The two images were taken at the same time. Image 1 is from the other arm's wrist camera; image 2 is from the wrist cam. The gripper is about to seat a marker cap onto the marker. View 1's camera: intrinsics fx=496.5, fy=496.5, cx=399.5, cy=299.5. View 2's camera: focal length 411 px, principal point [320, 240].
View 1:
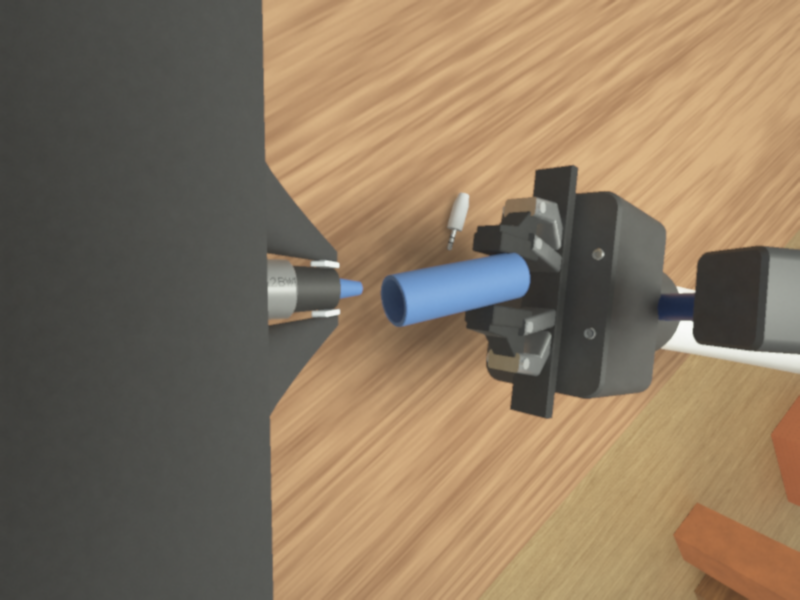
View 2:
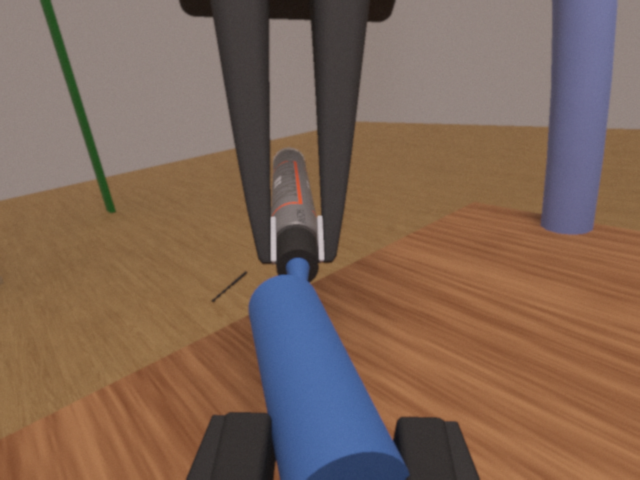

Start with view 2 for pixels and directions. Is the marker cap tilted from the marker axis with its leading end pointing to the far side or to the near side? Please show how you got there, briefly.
If it were straight, the marker cap would be seen about 35° from end-on
It's seen about 32° from end-on
Its rear end leans 35 - 32 = 3° to the near side, so its leading end points to the far side
Final answer: Far side

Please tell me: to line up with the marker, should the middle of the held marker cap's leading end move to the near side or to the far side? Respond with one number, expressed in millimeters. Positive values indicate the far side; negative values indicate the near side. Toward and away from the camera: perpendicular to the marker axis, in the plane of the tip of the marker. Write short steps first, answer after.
View 2: leading end at [283, 305], marker at [299, 285]
View 1: leading end at [392, 301], marker at [359, 288]
Let g be the gap along the axis, d the offset away from view 2's camera, and s the offset to the right in view 2
s ≈ -4.5 mm
In view 2 it looks 4.9 mm out along the axis: 0.54 g + 0.84 d + 0.03 s = 4.9
In view 1 it looks 11.5 mm out along the axis: 0.88 g - 0.48 d + 0.02 s = 11.5
Solving: g = 12.2 mm, d = -1.8 mm
Final answer: +1.8

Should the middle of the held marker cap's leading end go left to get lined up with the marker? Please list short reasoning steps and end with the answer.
Leading end at [283, 305], marker at [299, 285]
Gap along the axis ≈ 12.2 mm
Pushed straight on, it lands at [283, 281]
Its miss has a component of 15.7 px left
Scale that way ≈ 3.47 px/mm
Offset = 15.7 / 3.47 = 4.5 mm
Final answer: No

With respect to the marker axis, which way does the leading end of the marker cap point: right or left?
Left

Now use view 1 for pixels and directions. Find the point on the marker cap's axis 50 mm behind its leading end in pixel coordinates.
[503, 277]

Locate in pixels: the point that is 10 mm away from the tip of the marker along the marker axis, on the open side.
[384, 288]

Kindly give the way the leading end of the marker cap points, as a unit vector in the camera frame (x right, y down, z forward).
[-0.86, 0.19, -0.47]

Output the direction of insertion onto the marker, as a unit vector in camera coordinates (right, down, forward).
[-0.83, 0.02, -0.55]

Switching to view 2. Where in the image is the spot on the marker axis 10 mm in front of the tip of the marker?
[300, 305]

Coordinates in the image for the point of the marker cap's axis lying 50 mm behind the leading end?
[341, 472]

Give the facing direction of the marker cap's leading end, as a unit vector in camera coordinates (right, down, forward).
[-0.25, -0.36, 0.90]

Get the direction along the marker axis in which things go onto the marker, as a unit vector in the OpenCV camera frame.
[-0.09, -0.44, 0.89]

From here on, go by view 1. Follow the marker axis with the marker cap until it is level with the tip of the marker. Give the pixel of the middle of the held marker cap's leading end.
[361, 302]
